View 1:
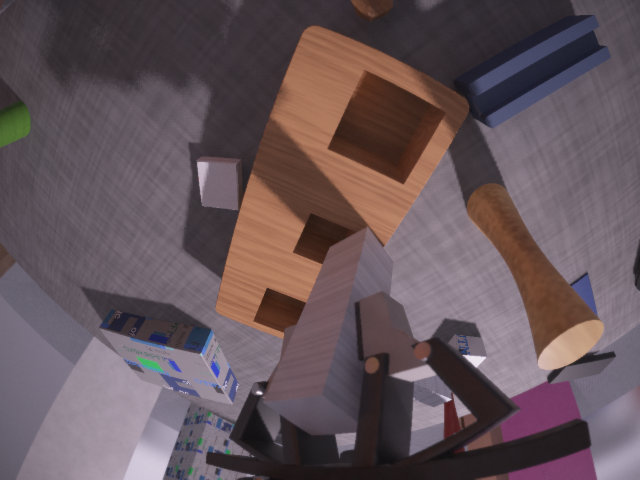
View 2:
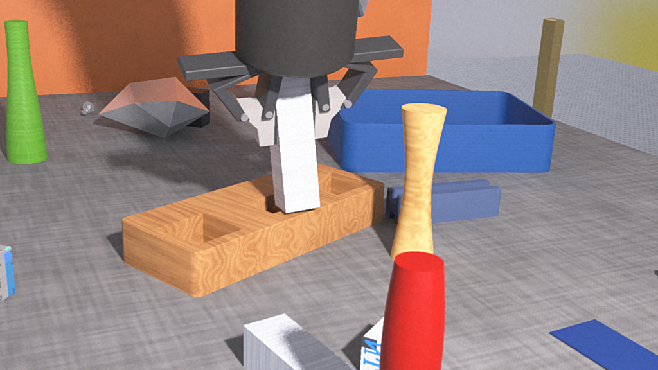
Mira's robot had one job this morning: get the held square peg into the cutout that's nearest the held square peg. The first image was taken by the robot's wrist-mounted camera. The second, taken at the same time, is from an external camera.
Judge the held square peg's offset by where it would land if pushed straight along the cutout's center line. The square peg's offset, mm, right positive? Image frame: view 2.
16 mm
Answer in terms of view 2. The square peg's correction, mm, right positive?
-16 mm
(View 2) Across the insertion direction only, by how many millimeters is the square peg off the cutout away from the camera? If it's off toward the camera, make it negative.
-9 mm
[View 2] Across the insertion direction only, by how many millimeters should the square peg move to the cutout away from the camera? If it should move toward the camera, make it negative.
+9 mm
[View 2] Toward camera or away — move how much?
9 mm away from the camera.
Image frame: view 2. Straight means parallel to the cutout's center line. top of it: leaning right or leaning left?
left
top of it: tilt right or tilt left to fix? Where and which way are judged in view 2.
right
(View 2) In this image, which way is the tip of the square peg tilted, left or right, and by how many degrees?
Right, 6 degrees
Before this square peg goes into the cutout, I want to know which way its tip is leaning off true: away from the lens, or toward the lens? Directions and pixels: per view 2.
Toward the lens
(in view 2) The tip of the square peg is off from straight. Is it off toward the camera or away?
toward
